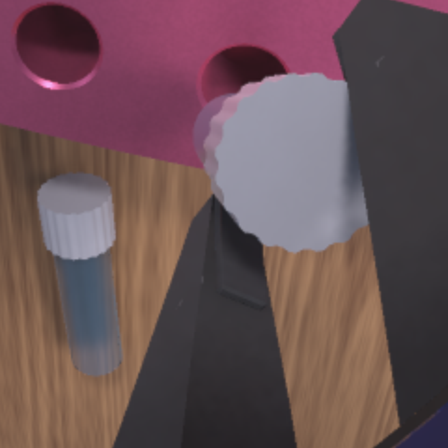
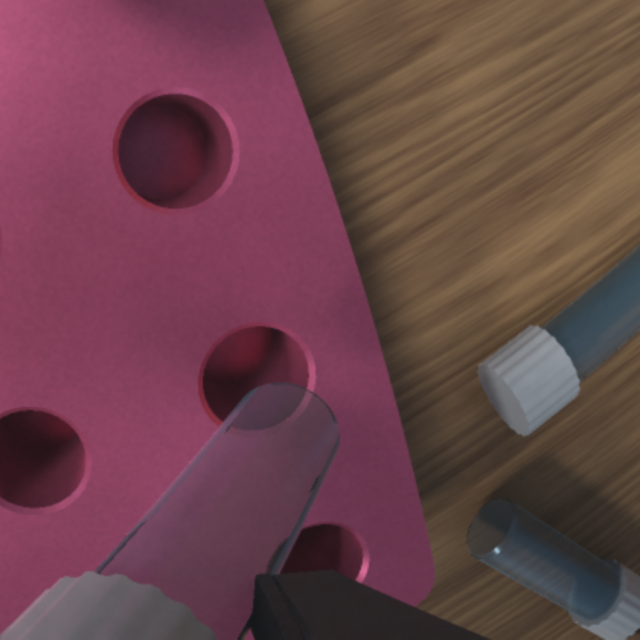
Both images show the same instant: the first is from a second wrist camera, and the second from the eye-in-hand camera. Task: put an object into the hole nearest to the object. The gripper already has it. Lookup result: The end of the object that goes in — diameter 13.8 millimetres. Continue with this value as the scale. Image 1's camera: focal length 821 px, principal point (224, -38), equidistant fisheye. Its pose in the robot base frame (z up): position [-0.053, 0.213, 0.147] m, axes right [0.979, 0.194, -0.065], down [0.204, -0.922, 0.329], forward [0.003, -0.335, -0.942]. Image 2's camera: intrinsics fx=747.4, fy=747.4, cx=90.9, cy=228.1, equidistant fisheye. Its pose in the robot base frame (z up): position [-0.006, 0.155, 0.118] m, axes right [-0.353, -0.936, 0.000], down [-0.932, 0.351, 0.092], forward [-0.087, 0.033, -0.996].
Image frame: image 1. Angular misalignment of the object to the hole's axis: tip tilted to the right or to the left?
left
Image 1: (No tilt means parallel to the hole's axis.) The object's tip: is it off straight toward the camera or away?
Away, by 29°.
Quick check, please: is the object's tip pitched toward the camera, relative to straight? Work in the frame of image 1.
No
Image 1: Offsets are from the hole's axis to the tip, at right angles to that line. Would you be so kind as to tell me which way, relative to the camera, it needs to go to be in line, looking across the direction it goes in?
Away from the camera
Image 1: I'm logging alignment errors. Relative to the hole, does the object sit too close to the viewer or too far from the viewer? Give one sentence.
It sits too close to the viewer.
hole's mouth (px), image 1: (244, 87)
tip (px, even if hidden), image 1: (235, 135)
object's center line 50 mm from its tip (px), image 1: (293, 158)
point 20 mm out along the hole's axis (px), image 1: (239, 145)
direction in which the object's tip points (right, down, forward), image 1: [-0.11, 0.16, 0.98]
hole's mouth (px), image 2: (257, 381)
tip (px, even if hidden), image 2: (287, 431)
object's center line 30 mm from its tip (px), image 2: (195, 570)
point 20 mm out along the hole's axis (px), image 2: (292, 428)
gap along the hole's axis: 18.0 mm
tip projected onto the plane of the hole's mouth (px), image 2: (256, 387)
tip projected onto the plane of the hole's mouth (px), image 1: (240, 84)
